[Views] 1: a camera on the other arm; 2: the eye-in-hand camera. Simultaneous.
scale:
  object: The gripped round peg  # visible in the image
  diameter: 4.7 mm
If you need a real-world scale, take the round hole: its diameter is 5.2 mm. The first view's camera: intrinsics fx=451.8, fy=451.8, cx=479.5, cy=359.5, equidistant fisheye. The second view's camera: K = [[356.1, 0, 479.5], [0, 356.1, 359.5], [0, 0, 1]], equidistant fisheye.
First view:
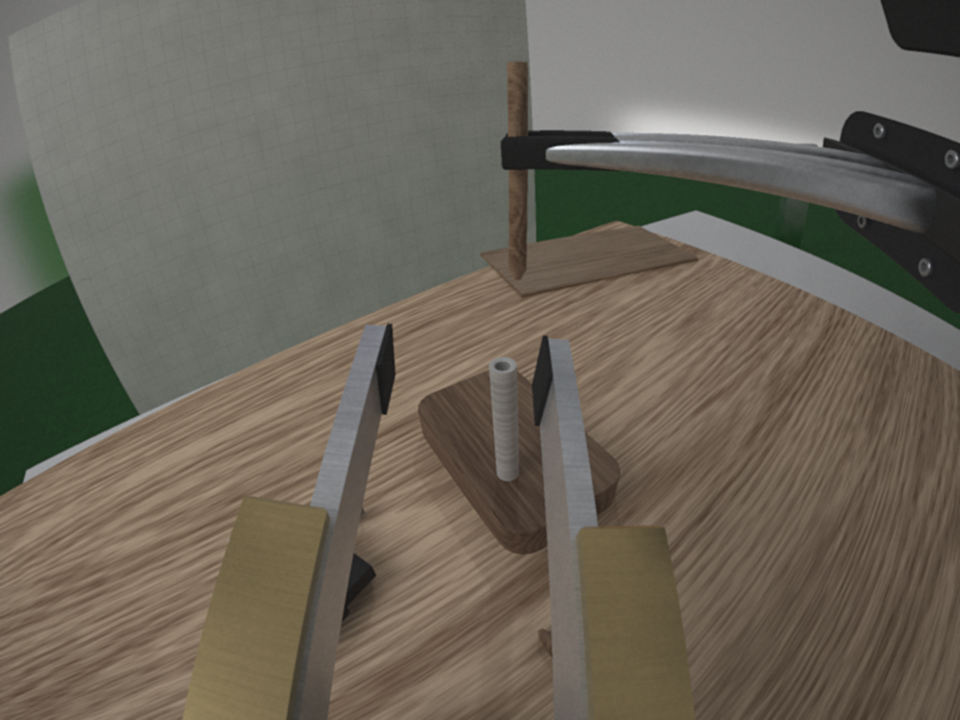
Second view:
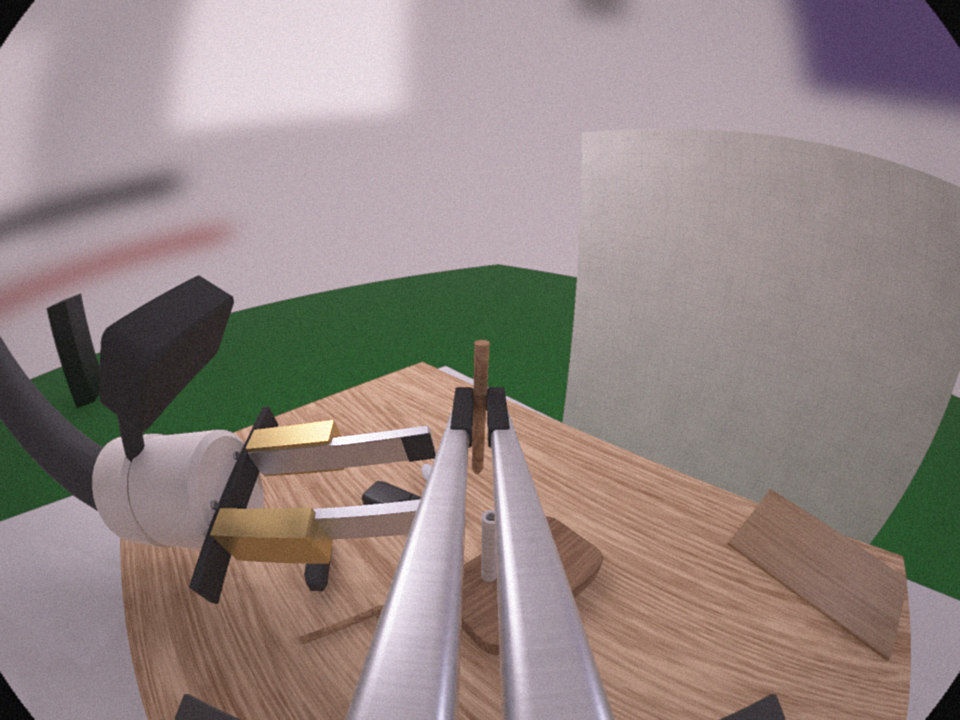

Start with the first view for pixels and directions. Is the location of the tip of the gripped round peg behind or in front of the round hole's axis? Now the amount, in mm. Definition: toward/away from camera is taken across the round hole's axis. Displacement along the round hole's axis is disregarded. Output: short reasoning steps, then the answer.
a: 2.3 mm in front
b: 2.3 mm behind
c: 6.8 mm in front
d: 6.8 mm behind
The first view: tip at [517, 278], round hole at [502, 365]
The second view: tip at [477, 472], round hole at [491, 516]
Let g be the gap along the axis, d the offset away from the first view's camera, and s the offset to the right in the first view
s ≈ 5.3 mm
In the first view it looks 22.5 mm out along the axis: 0.8 g + 0.59 d - 0.01 s = 22.5
In the second view it looks -5.9 mm across the axis (right is positive): 0.99 d + 0.16 s = -5.9
Solving: g = 33.2 mm, d = -6.8 mm
=> c
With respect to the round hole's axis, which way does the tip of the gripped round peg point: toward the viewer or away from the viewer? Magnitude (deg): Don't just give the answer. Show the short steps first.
If it were straight, the gripped round peg would be seen about 64° from end-on
It's seen about 66° from end-on
Its tail end leans 66 - 64 = 2° away from the viewer, so its tip points toward the viewer
=> Toward, 2 degrees
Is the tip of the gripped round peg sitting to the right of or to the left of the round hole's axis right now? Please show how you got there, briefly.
Tip at [517, 278], round hole at [502, 365]
Gap along the axis ≈ 33.3 mm
Pushed straight in, it lands at [520, 377]
Its miss has a component of 17.1 px to the right
Scale that way ≈ 3.22 px/mm
Offset = 17.1 / 3.22 = 5.3 mm
=> Right
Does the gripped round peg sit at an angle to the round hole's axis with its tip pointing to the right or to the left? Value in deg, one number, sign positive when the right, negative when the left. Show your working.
Tip at [517, 278]
50 mm back along its center line: [517, 84]
If it were straight, that would be at [508, 84]
The difference has a component of 9.9 px to the right
At about 4.41 px/mm, that's 9.9 / 4.41 = 2.2 mm
Its tail end leans asin(2.2 / 50) = 3° that way, so its tip points to the left
=> -3
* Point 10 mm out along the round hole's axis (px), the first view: [501, 338]
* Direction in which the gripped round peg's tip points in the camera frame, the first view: [0.03, 0.82, 0.56]
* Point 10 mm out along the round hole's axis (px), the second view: [491, 502]
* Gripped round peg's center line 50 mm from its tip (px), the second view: [481, 358]
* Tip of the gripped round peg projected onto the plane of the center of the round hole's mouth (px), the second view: [477, 526]
